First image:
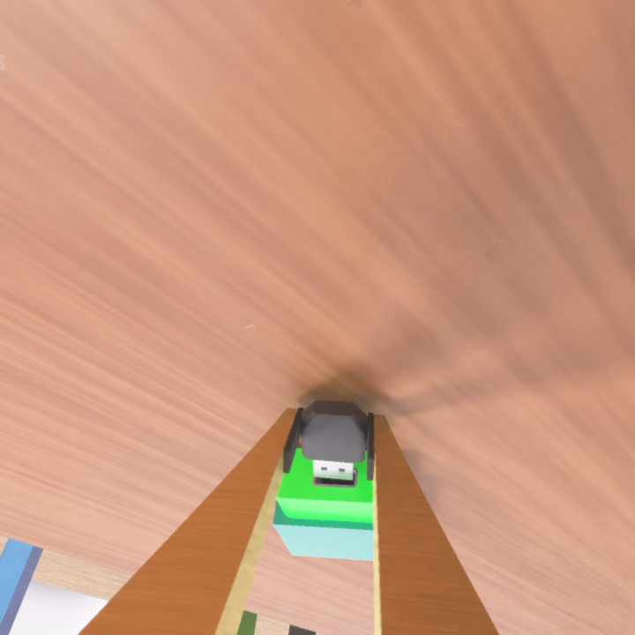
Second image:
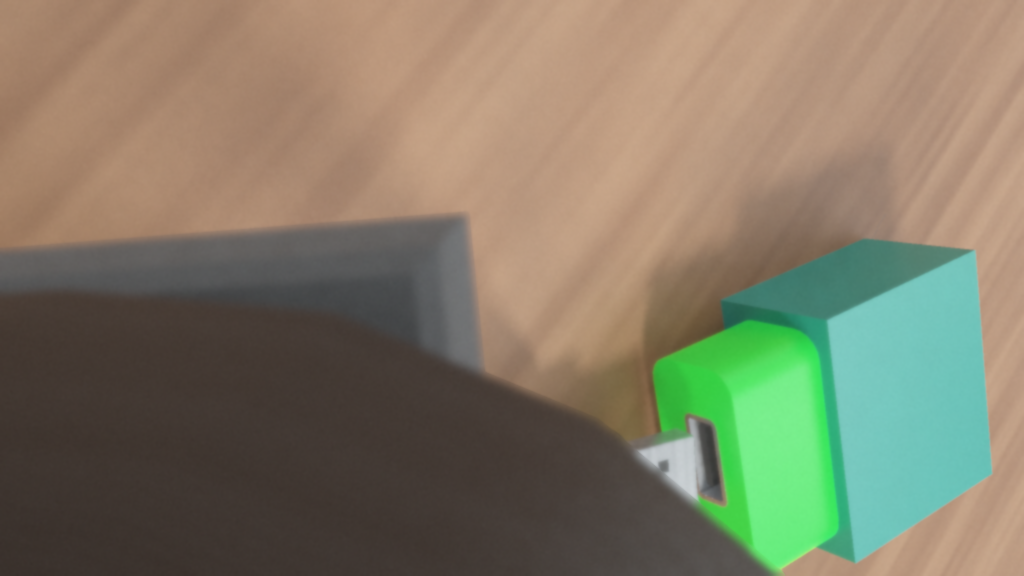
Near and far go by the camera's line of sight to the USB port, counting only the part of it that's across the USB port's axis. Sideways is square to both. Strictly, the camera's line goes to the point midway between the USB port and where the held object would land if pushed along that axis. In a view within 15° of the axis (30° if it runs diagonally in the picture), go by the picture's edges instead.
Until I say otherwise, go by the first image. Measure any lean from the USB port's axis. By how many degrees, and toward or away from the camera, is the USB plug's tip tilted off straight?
4 degrees, toward the camera.
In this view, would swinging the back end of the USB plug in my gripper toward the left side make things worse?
No
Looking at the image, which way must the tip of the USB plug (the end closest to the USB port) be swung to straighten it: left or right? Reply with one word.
right
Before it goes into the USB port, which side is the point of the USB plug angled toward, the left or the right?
It's angled toward the left.
